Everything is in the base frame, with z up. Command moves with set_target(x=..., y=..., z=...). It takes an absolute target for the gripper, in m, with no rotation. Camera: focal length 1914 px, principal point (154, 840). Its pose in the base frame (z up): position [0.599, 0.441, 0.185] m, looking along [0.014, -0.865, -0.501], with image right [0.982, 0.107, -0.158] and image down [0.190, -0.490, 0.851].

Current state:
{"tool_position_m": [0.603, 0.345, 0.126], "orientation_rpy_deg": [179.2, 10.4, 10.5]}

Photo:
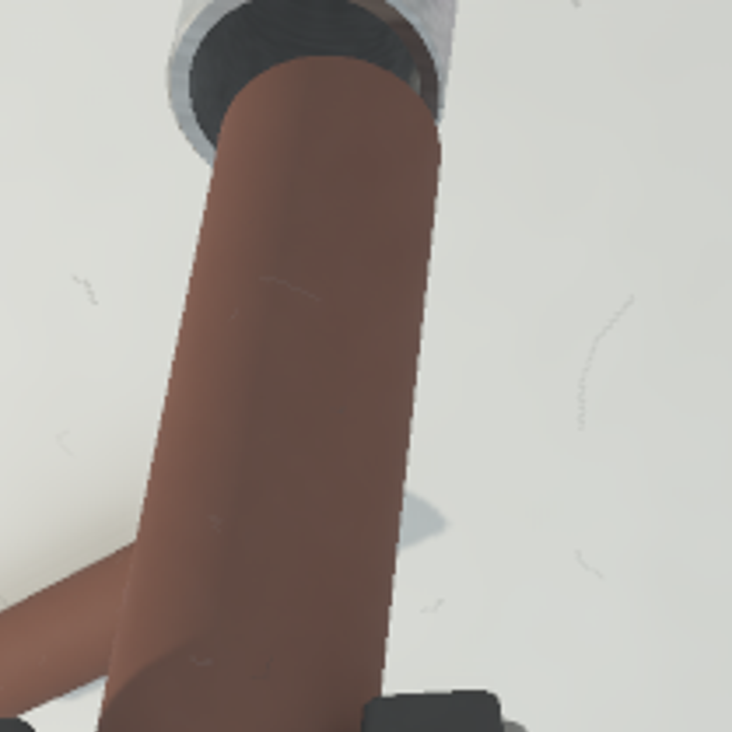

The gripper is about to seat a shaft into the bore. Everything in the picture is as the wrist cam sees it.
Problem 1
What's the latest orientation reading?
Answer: [179.2, 10.4, 10.5]

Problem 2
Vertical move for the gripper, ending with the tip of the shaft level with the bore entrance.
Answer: set_target(x=0.603, y=0.345, z=0.124)

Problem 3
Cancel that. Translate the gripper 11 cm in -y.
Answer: set_target(x=0.603, y=0.235, z=0.126)
